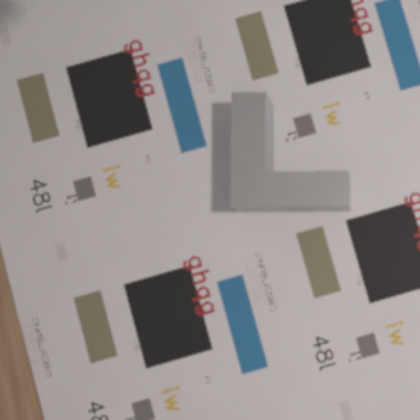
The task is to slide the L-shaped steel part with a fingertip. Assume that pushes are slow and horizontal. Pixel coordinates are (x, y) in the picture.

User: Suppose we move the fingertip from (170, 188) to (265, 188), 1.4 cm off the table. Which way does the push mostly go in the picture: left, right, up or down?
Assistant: right

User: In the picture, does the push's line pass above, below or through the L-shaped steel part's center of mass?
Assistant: Below it

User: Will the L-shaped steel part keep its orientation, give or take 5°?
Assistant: No
